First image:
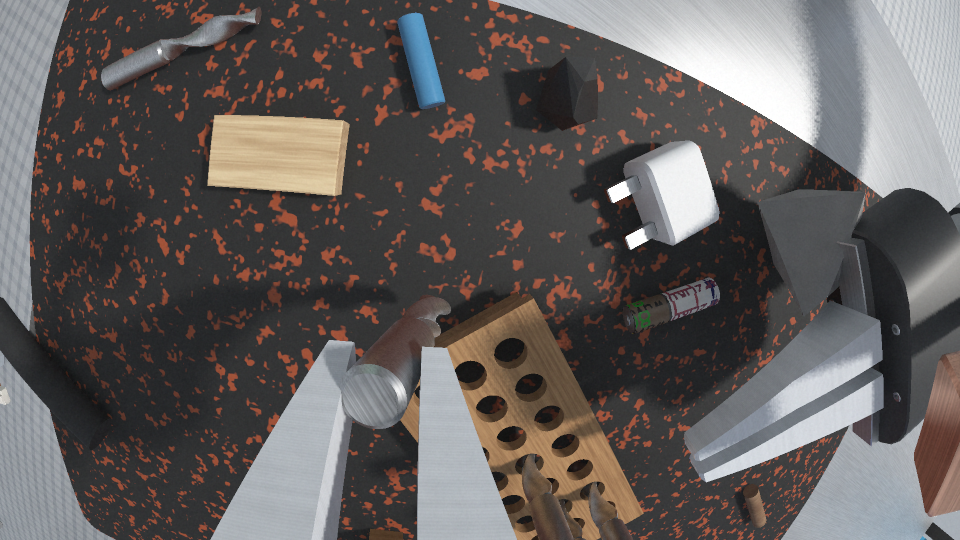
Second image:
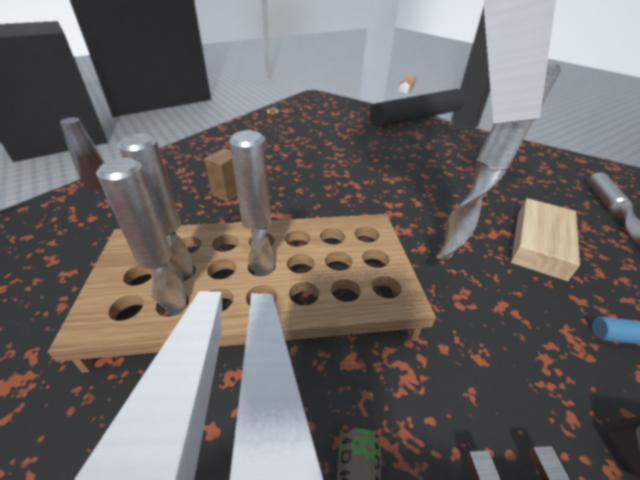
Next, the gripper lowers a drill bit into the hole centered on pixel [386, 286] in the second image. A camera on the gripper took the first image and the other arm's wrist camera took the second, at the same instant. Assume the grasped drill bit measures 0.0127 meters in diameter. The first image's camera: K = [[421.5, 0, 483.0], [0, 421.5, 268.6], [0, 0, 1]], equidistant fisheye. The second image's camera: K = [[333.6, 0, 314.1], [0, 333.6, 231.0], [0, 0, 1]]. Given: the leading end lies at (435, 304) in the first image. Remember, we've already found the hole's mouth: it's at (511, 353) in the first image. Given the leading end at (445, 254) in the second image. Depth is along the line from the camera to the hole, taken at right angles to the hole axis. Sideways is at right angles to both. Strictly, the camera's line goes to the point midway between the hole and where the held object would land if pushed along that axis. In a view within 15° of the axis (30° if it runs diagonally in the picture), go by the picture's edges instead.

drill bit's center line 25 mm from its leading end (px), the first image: (425, 319)
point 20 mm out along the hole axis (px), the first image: (520, 375)
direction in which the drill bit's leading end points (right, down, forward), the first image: [0.02, -0.10, 0.99]
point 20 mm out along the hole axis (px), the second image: (393, 255)
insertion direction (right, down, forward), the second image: [-0.02, 0.77, 0.63]
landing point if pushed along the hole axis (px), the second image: (443, 258)
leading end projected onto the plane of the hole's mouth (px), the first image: (435, 302)

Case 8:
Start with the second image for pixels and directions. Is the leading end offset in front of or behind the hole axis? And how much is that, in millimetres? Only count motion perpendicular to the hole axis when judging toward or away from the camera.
31.1 mm behind

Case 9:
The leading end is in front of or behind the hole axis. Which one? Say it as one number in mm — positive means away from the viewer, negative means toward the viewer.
+31.1

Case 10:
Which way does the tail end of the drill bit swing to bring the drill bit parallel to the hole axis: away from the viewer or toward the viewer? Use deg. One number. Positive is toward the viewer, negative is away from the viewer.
+8

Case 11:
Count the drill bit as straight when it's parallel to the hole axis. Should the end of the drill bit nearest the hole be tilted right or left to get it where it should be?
right

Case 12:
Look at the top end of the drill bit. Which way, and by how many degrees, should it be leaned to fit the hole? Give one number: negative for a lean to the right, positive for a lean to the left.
+6°

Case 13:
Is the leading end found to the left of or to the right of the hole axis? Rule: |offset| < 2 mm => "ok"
right

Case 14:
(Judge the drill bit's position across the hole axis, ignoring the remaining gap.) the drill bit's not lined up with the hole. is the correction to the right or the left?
to the left
